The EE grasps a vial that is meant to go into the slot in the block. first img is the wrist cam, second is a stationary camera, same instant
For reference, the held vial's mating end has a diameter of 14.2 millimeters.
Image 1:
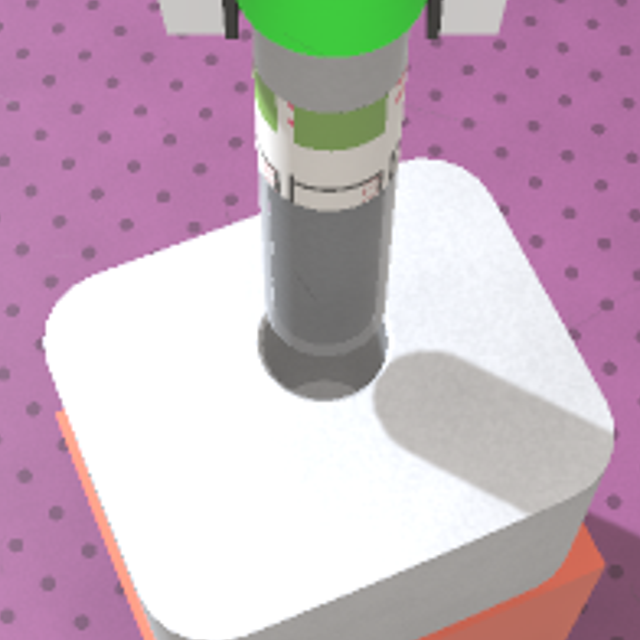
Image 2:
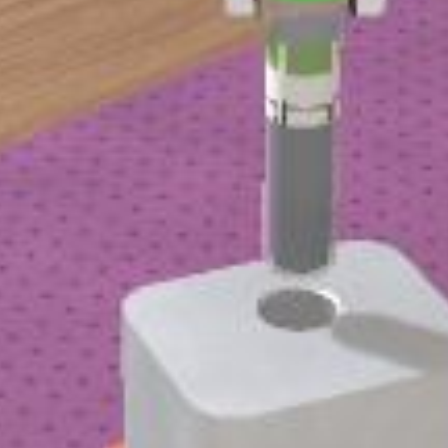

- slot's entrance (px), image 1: (325, 339)
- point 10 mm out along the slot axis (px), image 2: (299, 265)
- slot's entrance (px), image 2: (298, 308)
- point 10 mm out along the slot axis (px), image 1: (325, 303)
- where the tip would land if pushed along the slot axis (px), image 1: (325, 345)
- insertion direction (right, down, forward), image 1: [-0.01, 0.54, 0.84]
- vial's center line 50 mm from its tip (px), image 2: (303, 32)
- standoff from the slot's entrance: 11 mm
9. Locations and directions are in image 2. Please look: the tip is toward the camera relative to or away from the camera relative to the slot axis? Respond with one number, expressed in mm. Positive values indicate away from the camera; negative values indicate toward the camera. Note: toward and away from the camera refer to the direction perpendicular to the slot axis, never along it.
-1
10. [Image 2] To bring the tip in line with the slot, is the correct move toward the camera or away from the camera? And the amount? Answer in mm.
away, 1 mm
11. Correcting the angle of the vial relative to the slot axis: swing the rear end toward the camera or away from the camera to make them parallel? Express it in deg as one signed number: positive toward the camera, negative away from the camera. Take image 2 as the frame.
+1.1
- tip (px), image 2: (299, 262)
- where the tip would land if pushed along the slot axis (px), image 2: (298, 310)
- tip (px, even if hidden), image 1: (325, 306)
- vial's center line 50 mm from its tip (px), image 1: (330, 52)
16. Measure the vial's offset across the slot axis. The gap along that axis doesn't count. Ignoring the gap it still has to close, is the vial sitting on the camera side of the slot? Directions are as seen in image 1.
Yes
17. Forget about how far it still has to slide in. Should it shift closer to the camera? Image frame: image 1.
No
